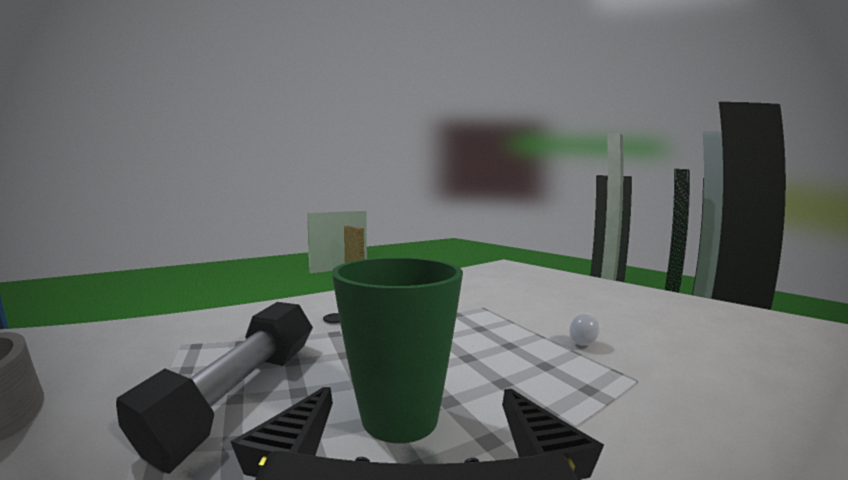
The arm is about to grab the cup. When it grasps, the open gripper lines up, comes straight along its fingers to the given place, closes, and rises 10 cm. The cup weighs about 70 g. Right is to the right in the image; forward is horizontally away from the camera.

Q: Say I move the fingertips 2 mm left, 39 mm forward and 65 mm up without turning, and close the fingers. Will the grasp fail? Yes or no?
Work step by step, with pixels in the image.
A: Open fingertips: (339, 252) and (494, 254)
Their height above the table: 116 mm
Way in: clear.
Between the pads: nothing. They close 5 mm to the side of it.
Answer: Yes
